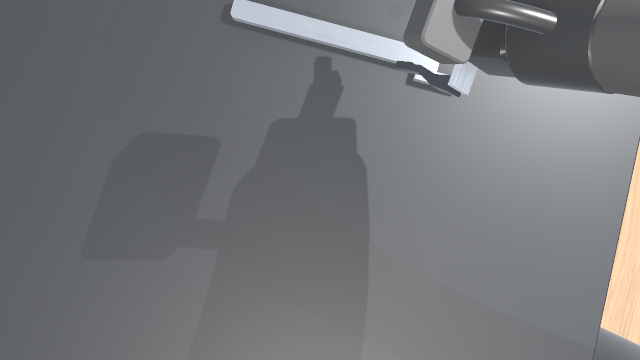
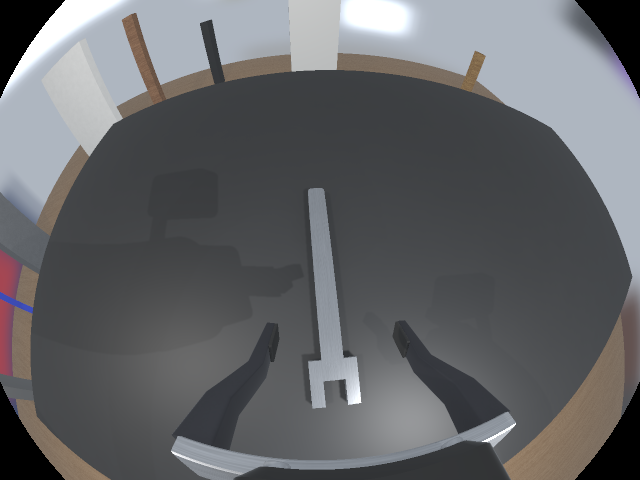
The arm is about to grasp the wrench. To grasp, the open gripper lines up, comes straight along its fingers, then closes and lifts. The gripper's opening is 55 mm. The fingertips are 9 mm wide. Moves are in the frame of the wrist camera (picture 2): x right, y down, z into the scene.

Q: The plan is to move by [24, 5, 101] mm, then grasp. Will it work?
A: No
